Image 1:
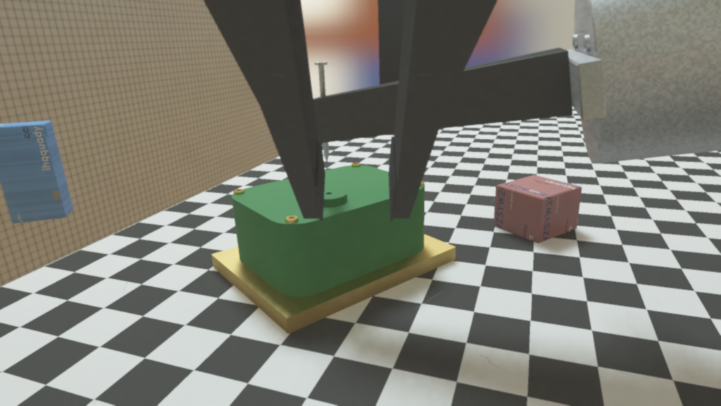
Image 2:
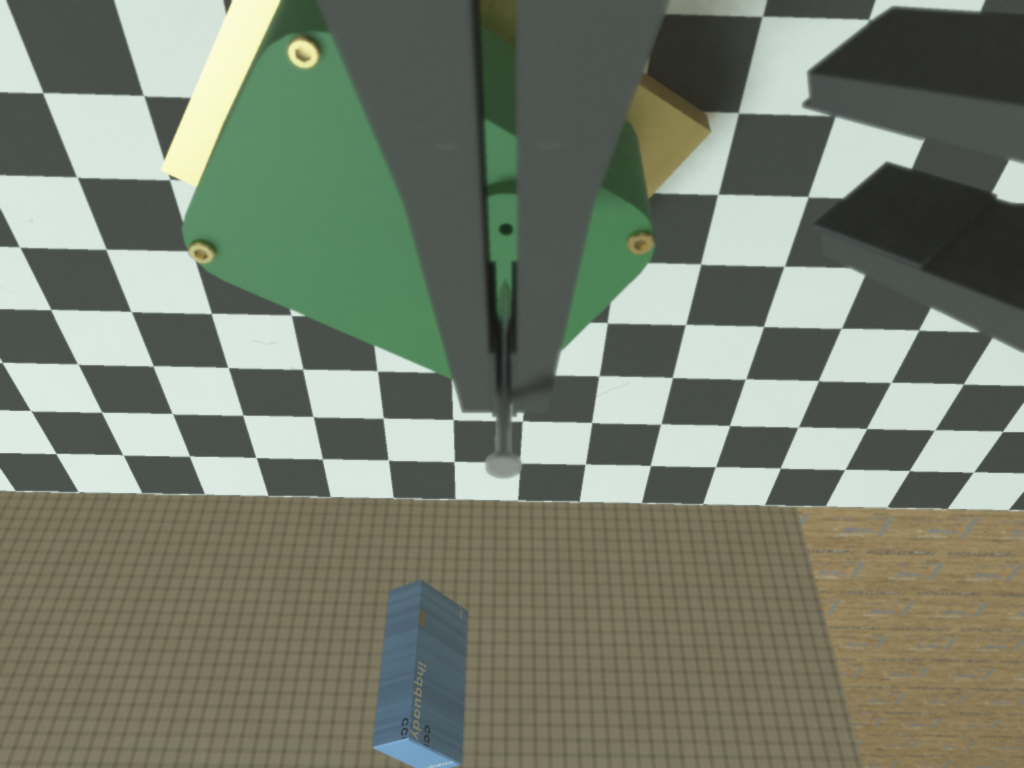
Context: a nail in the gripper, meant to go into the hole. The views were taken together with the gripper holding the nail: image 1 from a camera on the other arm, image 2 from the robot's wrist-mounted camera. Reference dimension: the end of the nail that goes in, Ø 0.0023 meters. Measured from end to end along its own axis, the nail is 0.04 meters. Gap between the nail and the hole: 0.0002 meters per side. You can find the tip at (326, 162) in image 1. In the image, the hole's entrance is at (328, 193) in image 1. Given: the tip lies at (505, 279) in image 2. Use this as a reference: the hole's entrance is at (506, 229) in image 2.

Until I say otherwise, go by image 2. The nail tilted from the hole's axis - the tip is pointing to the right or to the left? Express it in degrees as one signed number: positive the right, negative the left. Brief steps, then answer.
Tip at (505, 279)
30 mm back along its center line: (503, 412)
If it were straight, that would be at (503, 412)
The difference has a component of 0.1 px to the right
At about 6.67 px/mm, that's 0.1 / 6.67 = 0.0 mm
Its rear end leans asin(0.0 / 30) = 0° that way
=> 0
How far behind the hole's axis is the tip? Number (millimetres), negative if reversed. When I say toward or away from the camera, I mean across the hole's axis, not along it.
+0.1
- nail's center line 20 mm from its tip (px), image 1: (324, 114)
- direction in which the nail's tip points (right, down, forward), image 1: [0.03, 0.94, 0.33]
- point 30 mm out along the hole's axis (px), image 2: (504, 346)
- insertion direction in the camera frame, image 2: [0.00, -0.74, 0.67]
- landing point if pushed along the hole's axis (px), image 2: (505, 229)
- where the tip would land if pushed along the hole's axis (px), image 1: (328, 193)
